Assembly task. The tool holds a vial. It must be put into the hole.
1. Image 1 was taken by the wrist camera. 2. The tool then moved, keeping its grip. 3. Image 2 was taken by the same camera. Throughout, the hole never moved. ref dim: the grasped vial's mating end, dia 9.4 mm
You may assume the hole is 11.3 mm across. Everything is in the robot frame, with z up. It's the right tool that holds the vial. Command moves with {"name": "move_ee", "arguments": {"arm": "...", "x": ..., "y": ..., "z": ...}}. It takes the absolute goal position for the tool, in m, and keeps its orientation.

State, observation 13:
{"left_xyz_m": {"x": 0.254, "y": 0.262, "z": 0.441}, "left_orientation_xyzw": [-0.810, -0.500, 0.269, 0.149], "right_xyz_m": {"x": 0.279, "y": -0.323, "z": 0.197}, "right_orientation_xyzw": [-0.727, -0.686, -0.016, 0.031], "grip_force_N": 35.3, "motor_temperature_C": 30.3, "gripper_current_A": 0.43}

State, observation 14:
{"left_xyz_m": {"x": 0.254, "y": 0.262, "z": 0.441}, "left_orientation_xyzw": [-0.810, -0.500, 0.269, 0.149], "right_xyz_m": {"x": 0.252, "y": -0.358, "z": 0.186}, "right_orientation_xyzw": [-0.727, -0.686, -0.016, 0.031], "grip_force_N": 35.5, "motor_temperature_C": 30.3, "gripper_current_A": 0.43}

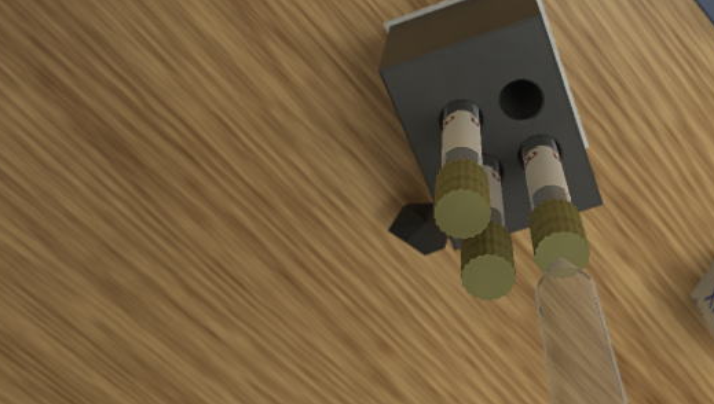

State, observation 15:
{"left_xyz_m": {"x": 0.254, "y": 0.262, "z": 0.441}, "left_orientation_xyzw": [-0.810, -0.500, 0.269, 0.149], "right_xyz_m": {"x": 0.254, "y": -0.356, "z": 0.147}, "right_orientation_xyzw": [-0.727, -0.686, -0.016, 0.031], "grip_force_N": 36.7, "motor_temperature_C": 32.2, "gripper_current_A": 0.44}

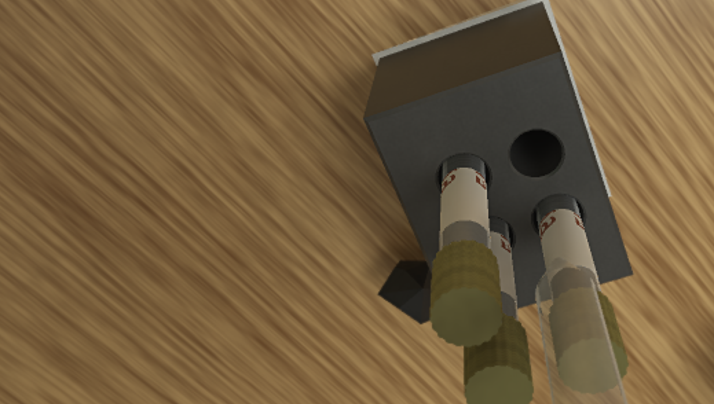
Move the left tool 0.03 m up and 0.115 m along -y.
{"name": "move_ee", "arguments": {"arm": "left", "x": 0.254, "y": 0.147, "z": 0.471}}
